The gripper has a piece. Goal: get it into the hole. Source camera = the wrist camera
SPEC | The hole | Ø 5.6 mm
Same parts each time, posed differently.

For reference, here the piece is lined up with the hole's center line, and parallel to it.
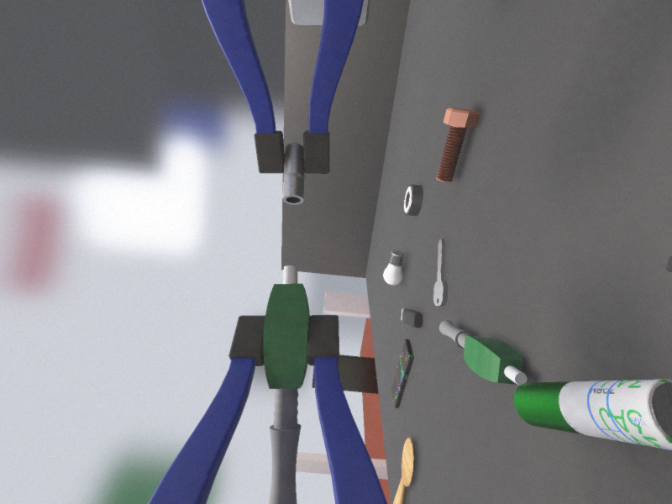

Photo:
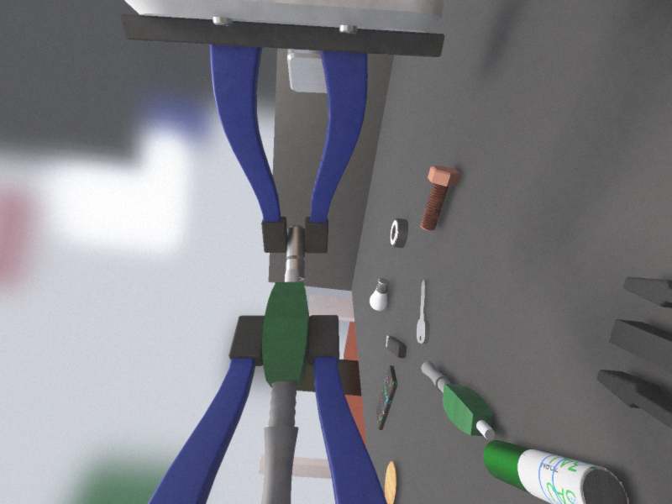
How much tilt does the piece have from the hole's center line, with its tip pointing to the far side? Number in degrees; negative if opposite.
18

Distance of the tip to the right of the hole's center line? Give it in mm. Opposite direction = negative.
-1.2

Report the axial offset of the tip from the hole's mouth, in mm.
0.9 mm

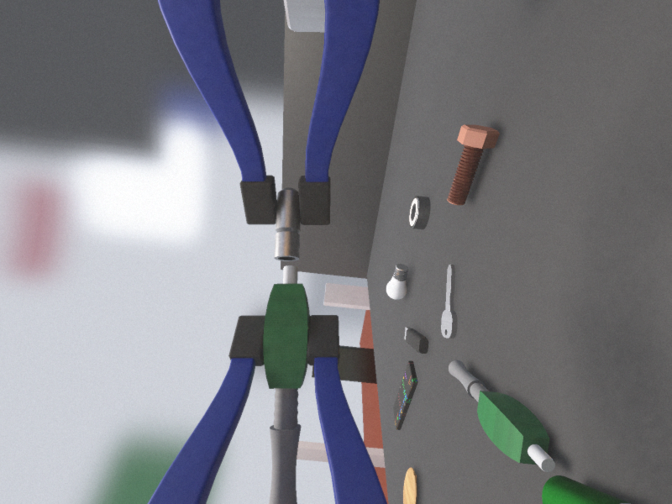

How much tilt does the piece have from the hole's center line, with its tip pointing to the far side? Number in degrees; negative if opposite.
3

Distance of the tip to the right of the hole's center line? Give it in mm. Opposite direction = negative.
1.5

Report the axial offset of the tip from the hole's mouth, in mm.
0.6 mm

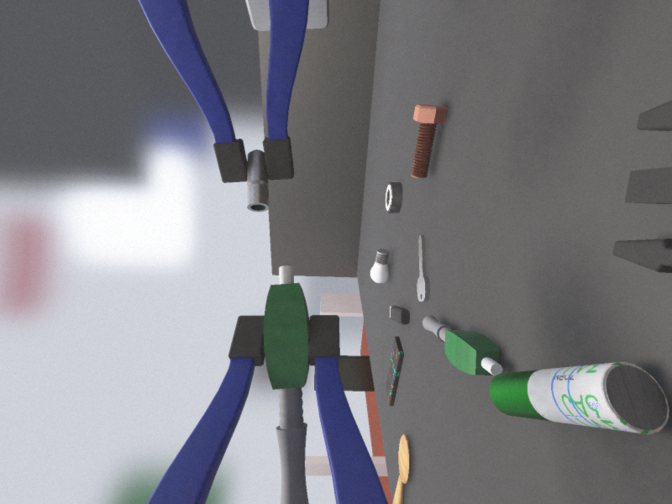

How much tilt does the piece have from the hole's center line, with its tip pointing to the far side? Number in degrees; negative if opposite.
0

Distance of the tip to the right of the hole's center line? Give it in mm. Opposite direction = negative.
9.8

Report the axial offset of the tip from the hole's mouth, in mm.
24.5 mm

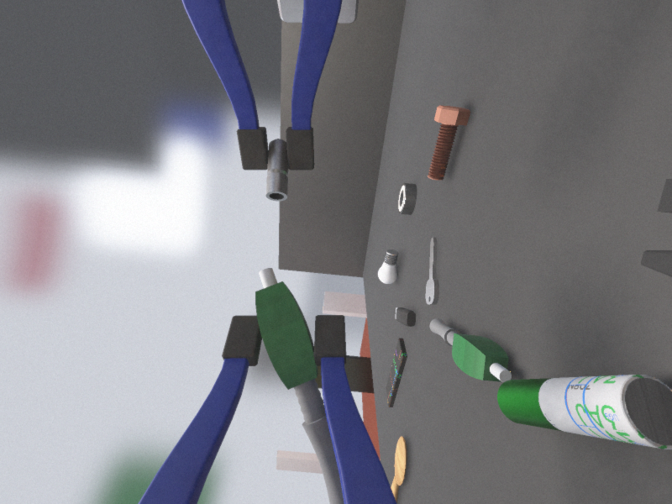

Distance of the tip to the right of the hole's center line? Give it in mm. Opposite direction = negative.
-2.5

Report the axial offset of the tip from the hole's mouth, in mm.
29.0 mm

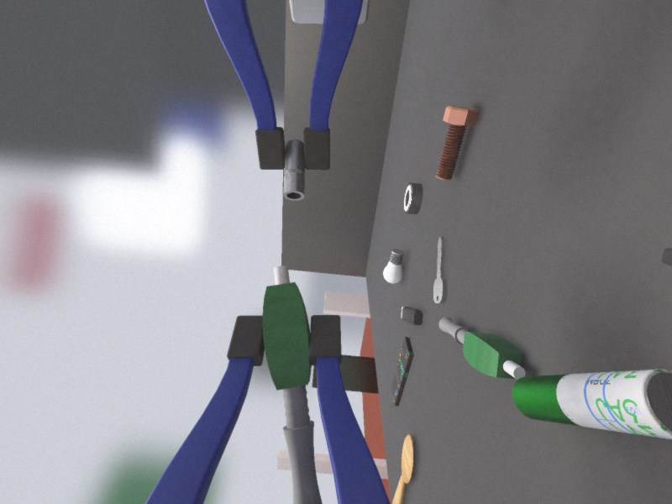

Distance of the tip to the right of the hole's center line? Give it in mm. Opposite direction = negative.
-3.8

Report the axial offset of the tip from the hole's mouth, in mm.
28.9 mm

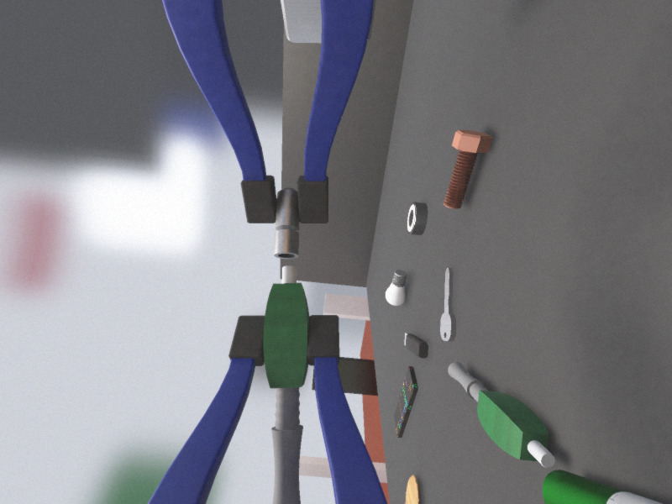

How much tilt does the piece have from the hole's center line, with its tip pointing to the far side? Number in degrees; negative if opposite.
3

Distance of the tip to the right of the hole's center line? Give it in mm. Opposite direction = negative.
1.2

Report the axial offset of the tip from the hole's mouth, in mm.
1.7 mm

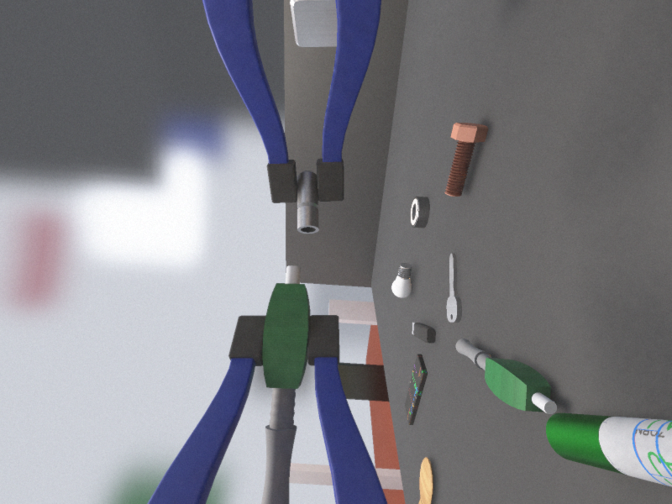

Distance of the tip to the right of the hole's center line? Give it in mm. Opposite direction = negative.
-5.3

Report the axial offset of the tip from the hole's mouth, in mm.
14.4 mm
